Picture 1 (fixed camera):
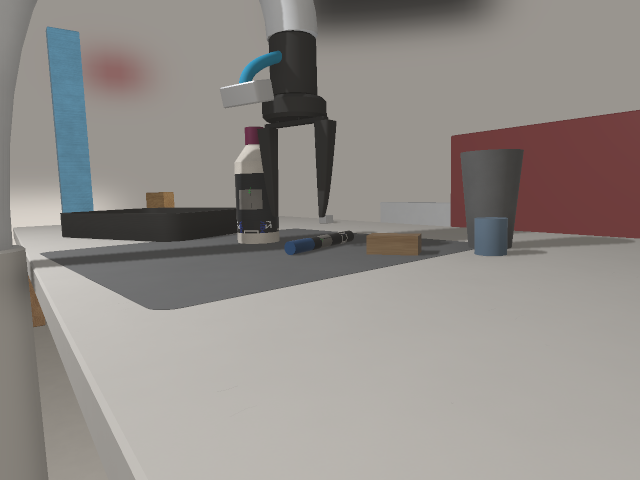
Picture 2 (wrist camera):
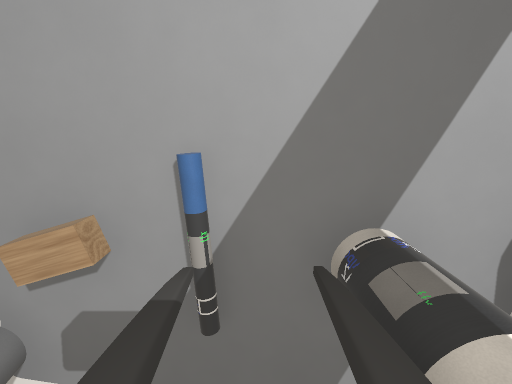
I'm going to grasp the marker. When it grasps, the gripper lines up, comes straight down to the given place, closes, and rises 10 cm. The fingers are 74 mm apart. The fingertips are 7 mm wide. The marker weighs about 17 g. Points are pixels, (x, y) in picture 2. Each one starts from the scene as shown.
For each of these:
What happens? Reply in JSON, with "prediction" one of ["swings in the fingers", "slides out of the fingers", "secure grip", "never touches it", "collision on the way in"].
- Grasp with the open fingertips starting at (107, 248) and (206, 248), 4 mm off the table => {"prediction": "collision on the way in"}
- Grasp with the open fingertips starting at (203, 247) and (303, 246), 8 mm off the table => {"prediction": "collision on the way in"}
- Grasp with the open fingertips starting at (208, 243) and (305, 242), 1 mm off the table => {"prediction": "collision on the way in"}
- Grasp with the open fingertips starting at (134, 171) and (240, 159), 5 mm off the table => {"prediction": "secure grip"}
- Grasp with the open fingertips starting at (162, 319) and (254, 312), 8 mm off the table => {"prediction": "secure grip"}
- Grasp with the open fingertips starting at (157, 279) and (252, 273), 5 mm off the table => {"prediction": "secure grip"}
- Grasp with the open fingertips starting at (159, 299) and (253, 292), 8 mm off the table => {"prediction": "secure grip"}
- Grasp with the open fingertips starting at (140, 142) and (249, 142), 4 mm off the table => {"prediction": "never touches it"}
